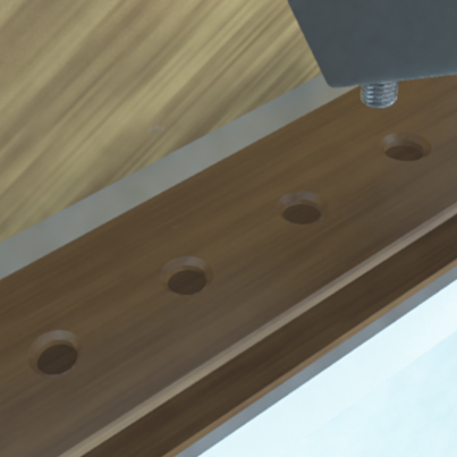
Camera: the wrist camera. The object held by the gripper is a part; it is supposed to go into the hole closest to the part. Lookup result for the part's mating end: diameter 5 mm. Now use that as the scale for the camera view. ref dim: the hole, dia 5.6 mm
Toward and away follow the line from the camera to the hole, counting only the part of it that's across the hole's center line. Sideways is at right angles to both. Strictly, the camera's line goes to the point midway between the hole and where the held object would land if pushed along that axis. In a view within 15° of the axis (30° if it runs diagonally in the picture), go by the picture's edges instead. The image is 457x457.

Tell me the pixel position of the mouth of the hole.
(405, 146)

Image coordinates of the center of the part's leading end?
(378, 98)

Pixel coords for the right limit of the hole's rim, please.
(425, 148)

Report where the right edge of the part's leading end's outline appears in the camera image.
(396, 99)

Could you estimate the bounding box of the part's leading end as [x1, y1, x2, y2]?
[360, 88, 396, 108]

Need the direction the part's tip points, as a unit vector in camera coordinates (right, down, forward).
[0.22, 0.68, 0.70]

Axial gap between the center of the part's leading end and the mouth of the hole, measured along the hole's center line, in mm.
9.3 mm

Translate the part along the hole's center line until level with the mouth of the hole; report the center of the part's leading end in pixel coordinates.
(371, 149)

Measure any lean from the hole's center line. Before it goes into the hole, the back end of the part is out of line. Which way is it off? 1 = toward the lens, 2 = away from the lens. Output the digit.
1

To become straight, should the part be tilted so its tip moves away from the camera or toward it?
It should be tilted so its tip moves toward the camera.

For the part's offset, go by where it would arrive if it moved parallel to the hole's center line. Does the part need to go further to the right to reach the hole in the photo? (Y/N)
Y
